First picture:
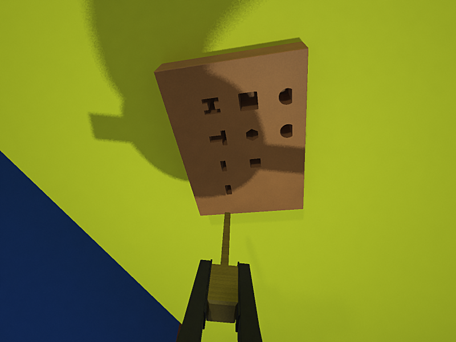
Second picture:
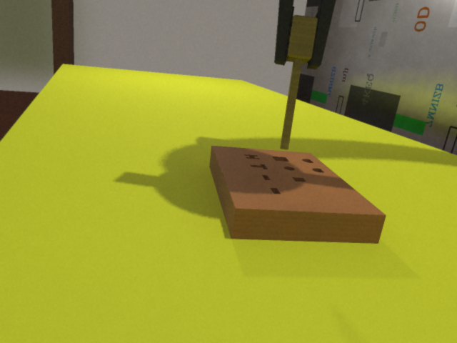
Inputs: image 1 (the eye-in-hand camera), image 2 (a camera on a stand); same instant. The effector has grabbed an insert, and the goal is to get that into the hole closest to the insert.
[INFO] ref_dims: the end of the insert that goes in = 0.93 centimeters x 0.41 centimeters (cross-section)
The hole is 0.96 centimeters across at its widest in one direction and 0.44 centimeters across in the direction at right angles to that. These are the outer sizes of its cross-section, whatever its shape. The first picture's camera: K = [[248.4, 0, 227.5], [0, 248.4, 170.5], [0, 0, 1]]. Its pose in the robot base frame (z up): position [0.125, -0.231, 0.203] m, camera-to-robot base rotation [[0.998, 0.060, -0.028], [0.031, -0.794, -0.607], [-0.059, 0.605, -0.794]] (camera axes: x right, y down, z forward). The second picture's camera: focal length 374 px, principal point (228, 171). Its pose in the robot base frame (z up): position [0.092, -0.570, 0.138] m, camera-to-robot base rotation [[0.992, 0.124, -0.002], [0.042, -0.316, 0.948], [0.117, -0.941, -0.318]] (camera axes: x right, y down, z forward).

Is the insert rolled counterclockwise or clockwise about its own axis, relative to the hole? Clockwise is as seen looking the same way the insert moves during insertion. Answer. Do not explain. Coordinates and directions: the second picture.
Clockwise
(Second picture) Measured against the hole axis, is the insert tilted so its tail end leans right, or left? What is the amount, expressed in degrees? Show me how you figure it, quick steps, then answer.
Tip at (283, 149)
50 mm back along its center line: (297, 60)
If it were straight, that would be at (299, 58)
The difference has a component of 1.4 px left
At about 1.86 px/mm, that's 1.4 / 1.86 = 0.8 mm
Its tail end leans asin(0.8 / 50) = 1° that way, so its tip points right
=> Left, 1°
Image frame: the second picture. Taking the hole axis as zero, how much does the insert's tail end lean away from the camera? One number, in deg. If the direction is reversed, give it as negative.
14
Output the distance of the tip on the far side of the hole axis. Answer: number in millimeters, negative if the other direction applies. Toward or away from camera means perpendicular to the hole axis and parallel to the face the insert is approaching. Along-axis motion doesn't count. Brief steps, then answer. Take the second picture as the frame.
The second picture: tip at (283, 149), hole at (275, 190)
The first picture: tip at (227, 217), hole at (228, 189)
Let g be the gap along the axis, d the offset away from the second picture's camera, and s the offset to the right in the second picture
s ≈ 0.9 mm
In the second picture it looks 24.1 mm out along the axis: 0.94 g + 0.35 d = 24.1
In the first picture it looks 19.3 mm out along the axis: 0.67 g - 0.74 d + 0.08 s = 19.3
Solving: g = 26.4 mm, d = -2.1 mm
=> -2.1
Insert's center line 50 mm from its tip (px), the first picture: (223, 273)
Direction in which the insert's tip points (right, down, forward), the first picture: [0.03, -0.39, 0.92]
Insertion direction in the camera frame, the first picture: [0.06, -0.61, 0.79]
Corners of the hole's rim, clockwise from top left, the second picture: (269, 187), (276, 188), (281, 194), (273, 193)
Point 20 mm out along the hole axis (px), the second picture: (280, 159)
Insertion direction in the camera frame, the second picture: [-0.12, 0.94, 0.32]
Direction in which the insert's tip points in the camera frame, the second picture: [-0.14, 0.99, 0.08]
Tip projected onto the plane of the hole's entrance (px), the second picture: (276, 192)
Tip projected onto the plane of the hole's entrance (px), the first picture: (229, 192)
